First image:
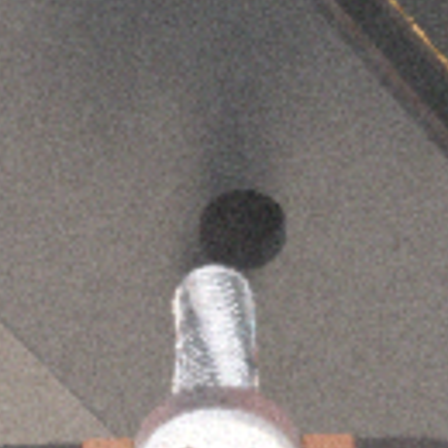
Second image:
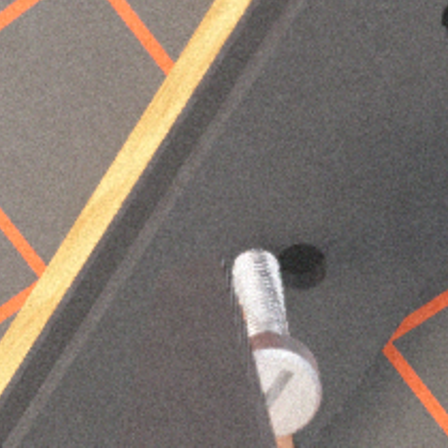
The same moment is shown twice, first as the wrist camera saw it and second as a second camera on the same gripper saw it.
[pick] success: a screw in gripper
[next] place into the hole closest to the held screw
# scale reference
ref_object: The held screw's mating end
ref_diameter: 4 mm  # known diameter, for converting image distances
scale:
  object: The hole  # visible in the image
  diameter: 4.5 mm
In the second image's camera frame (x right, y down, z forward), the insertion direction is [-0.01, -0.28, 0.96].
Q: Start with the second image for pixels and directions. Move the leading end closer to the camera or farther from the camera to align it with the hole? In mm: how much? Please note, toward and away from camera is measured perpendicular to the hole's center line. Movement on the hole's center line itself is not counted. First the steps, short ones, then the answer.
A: The second image: leading end at (255, 268), hole at (301, 267)
The first image: leading end at (214, 299), hole at (242, 230)
Let g be the gap along the axis, d the offset away from the second image's camera, and s the offset to the right in the second image
s ≈ -3.8 mm
In the second image it looks -0.5 mm out along the axis: 0.51 g + 0.86 d + 0.02 s = -0.5
In the first image it looks -1.6 mm across the axis (right is positive): 0.97 d + 0.24 s = -1.6
Solving: g = 0.4 mm, d = -0.7 mm
Answer: 0.7 mm farther
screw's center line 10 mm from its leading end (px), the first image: (216, 396)
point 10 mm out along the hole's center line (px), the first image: (246, 324)
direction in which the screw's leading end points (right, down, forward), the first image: [0.00, -0.49, 0.87]
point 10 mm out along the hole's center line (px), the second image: (312, 332)
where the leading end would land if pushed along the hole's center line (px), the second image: (255, 266)
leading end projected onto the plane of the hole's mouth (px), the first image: (214, 295)
